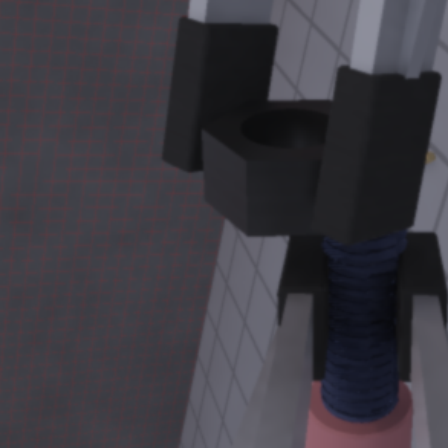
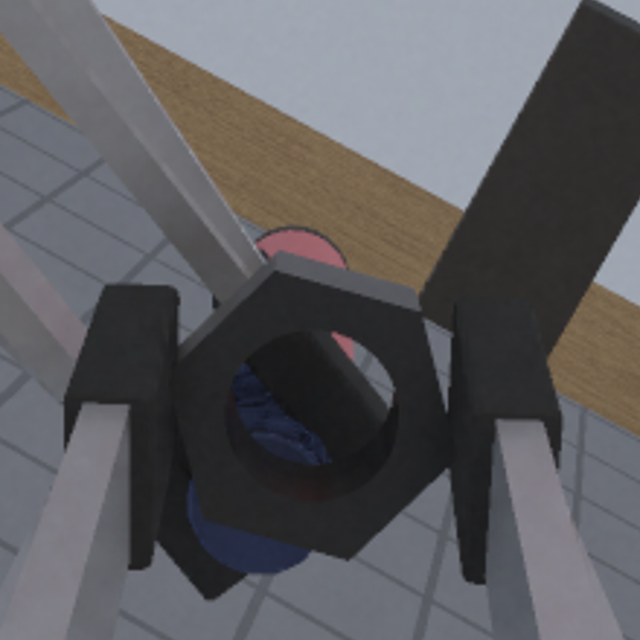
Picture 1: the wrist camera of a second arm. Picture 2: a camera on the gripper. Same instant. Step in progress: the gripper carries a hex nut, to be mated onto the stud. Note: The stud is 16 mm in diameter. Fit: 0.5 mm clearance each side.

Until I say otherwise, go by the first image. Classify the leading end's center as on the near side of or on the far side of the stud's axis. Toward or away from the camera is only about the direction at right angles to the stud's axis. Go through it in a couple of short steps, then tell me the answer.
The first image: leading end at [291, 199], stud at [365, 196]
The second image: leading end at [313, 384], stud at [259, 505]
Let g be the gap along the axis, d the offset away from the first image's camera, and s the offset to the right in the first image
s ≈ -13.2 mm
In the first image it looks -1.1 mm out along the axis: 0.88 g + 0.47 d + 0.02 s = -1.1
In the second image it looks 3.7 mm across the axis (right is positive): 0.75 d - 0.67 s = 3.7
Solving: g = 2.7 mm, d = -6.9 mm
Final answer: Near side

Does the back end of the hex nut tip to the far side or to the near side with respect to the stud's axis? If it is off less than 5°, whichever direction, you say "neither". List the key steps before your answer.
Leading end at [291, 199]
10 mm back along its center line: [291, 147]
If it were straight, that would be at [291, 147]
The difference has a component of 0.3 px to the far side
At about 2.51 px/mm, that's 0.3 / 2.51 = 0.1 mm
Its back end leans asin(0.1 / 10) = 1° that way, so its leading end points to the near side
Final answer: neither
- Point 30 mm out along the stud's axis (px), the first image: [370, 38]
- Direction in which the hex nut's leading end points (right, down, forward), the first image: [-0.03, 0.93, 0.37]
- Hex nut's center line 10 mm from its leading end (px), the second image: [312, 407]
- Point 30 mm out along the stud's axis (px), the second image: [244, 600]
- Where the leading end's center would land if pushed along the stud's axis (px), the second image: [313, 379]
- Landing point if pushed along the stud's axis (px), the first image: [291, 213]
